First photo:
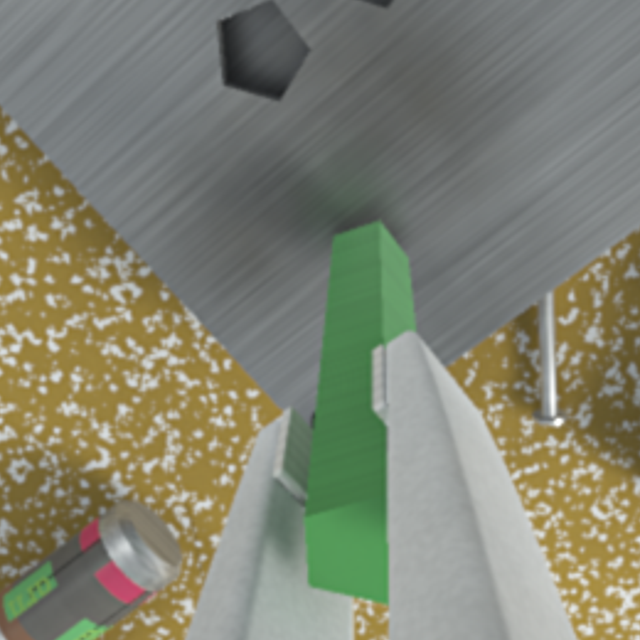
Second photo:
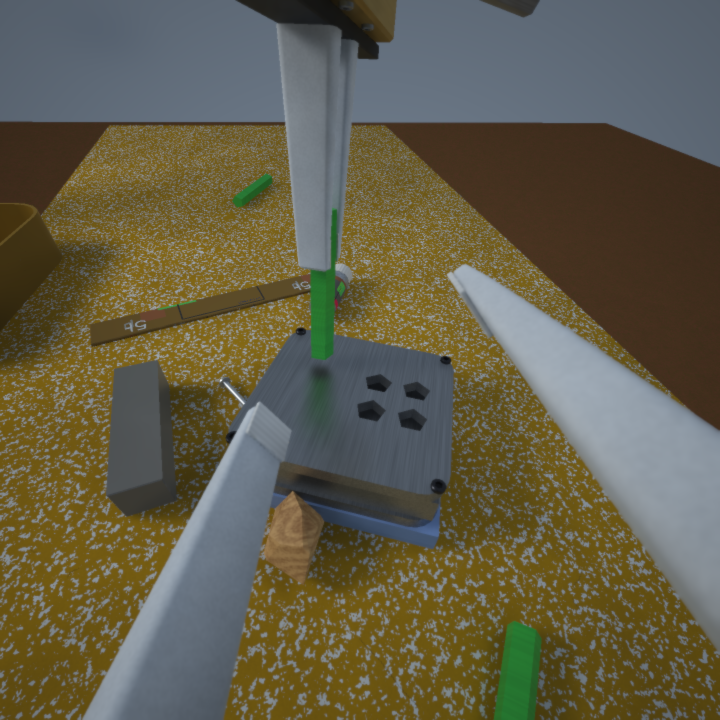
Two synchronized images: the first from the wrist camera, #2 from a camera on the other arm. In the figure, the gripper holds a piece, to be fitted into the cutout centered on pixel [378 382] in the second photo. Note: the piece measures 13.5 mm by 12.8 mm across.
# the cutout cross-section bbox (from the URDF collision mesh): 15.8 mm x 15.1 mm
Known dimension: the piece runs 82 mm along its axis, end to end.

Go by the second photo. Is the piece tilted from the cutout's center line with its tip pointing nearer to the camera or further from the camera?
Nearer
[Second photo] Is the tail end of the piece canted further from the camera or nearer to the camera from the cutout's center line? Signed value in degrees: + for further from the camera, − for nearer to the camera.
5
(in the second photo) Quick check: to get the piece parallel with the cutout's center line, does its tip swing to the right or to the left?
Left
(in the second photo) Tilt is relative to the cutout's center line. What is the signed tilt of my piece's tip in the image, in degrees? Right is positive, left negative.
2°
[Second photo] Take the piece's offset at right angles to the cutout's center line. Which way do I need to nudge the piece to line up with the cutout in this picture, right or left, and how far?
Right, 35 mm
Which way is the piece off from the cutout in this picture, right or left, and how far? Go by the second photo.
Left, 35 mm
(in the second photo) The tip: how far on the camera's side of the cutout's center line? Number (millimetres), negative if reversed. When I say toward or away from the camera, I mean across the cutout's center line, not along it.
-13
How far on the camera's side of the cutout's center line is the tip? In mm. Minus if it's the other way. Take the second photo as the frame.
-13
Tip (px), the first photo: (367, 258)
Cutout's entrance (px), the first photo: (260, 52)
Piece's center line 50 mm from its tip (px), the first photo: (366, 395)
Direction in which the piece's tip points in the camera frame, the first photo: [0.00, -0.50, 0.87]
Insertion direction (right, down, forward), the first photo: [-0.04, -0.42, 0.91]
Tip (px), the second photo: (321, 354)
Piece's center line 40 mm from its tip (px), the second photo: (321, 291)
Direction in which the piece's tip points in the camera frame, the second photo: [-0.06, 0.83, 0.55]
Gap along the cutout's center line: 7 mm
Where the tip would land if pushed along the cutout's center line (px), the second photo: (321, 363)
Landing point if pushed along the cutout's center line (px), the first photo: (366, 248)
